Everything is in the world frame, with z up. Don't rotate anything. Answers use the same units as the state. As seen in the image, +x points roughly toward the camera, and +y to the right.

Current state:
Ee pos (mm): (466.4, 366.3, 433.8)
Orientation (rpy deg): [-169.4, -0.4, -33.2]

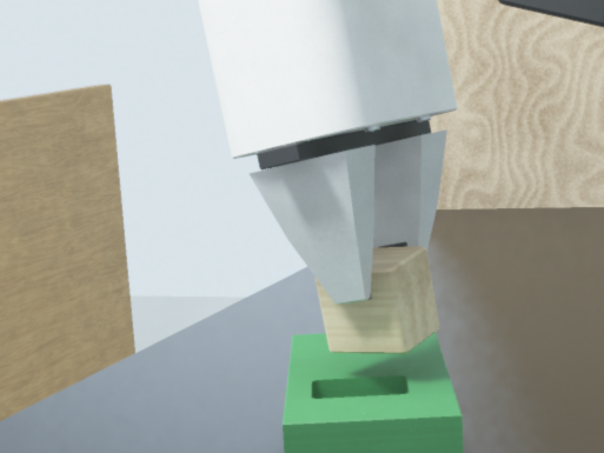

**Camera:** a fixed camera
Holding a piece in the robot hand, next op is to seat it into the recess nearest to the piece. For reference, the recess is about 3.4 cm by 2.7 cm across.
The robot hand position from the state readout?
(466.4, 366.3, 433.8)
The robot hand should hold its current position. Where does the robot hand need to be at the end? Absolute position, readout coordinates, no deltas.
(466.4, 366.3, 433.8)
